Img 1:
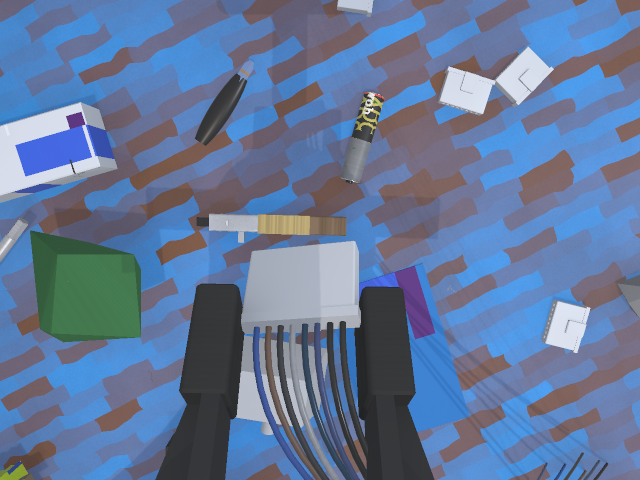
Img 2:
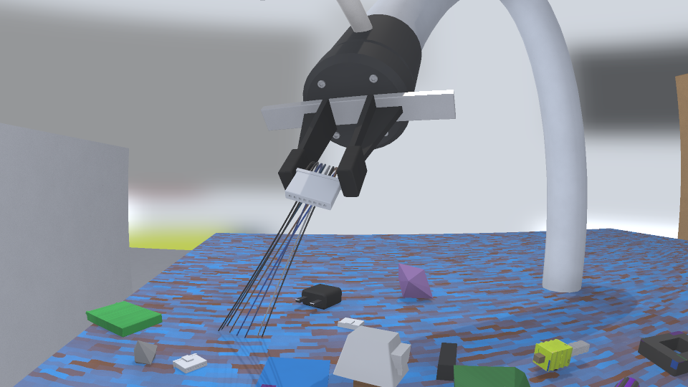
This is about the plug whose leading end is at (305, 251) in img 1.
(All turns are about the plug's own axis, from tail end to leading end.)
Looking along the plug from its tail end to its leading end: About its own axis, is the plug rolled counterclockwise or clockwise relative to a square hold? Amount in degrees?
17° counterclockwise
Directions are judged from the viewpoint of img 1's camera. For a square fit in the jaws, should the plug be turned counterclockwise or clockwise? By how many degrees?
17° clockwise
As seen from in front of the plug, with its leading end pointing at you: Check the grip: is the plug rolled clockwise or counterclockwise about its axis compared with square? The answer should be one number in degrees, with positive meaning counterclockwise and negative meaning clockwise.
-17
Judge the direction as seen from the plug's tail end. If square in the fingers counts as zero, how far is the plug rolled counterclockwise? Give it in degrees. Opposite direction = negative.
17
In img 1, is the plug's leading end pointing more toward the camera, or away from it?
Away
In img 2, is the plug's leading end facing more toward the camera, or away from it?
Toward
